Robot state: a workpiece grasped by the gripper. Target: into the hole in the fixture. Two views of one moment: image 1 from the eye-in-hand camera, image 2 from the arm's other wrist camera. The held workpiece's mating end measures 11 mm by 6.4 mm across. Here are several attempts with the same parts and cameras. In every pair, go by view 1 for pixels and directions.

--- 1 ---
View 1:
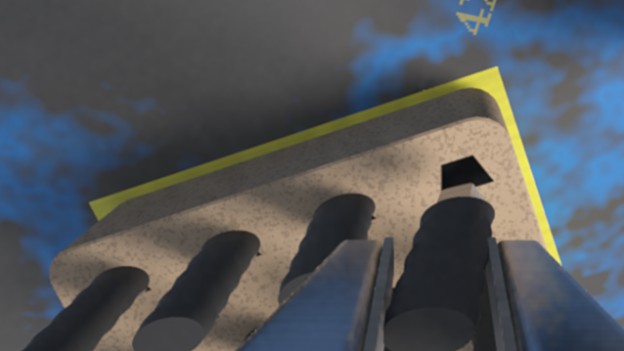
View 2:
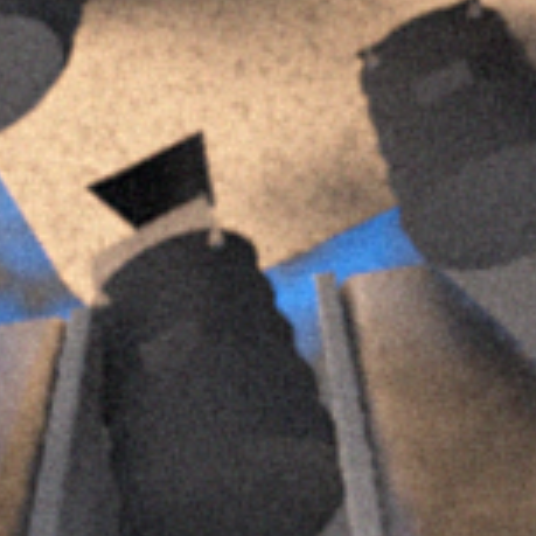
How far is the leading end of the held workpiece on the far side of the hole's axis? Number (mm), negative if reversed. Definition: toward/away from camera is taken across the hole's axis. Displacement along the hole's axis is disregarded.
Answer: -0.1
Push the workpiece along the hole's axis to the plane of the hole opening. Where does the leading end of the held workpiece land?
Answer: x=461, y=174
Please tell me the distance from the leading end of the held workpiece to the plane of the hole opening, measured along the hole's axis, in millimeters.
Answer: 11.1 mm

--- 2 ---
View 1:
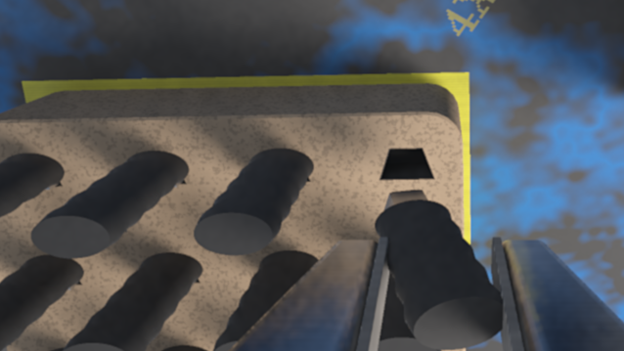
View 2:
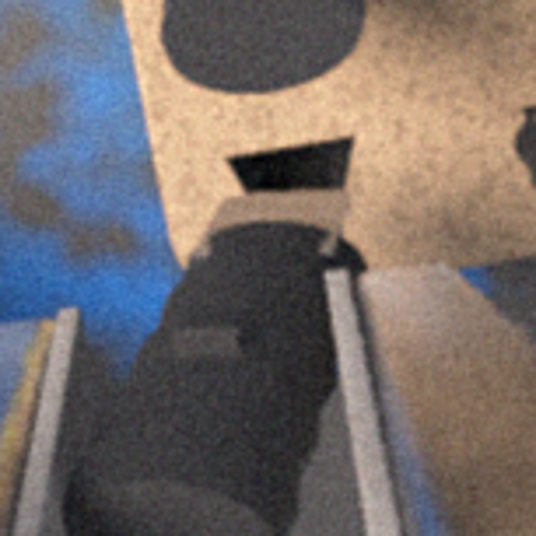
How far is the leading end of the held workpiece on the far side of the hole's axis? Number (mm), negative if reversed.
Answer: +2.8
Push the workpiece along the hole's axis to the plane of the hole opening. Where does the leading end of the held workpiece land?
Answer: x=406, y=176
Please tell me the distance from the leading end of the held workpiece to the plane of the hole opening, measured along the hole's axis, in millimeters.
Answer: 13.2 mm

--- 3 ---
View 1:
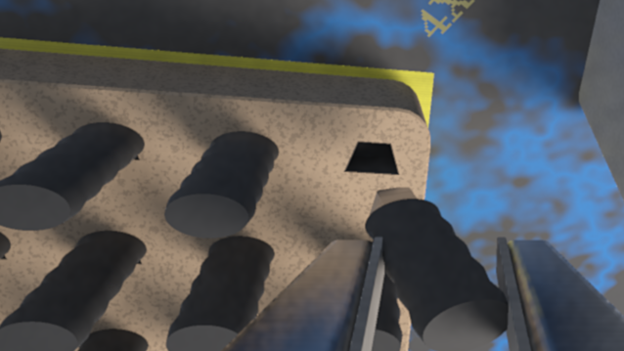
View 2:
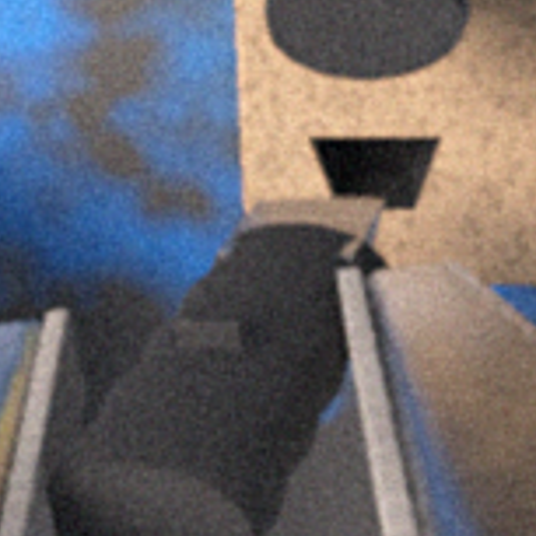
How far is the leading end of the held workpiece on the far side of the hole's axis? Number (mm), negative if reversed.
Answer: +2.9
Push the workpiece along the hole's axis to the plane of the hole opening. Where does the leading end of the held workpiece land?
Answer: x=386, y=169
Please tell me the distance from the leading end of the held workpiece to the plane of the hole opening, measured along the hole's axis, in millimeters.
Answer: 15.8 mm
